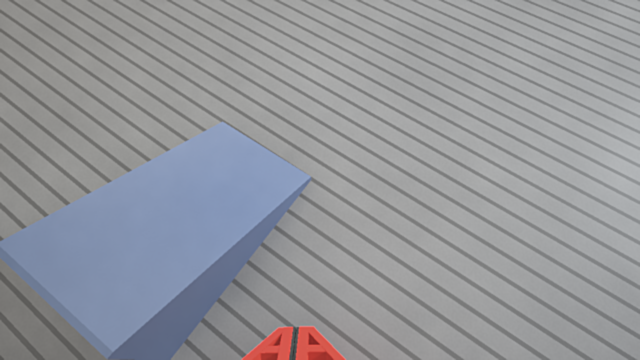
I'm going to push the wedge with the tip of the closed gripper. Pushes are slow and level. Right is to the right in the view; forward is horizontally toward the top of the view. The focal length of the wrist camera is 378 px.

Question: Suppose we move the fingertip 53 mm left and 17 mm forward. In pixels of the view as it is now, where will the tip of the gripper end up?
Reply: (142, 285)

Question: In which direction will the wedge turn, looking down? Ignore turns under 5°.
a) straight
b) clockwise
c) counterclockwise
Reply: b
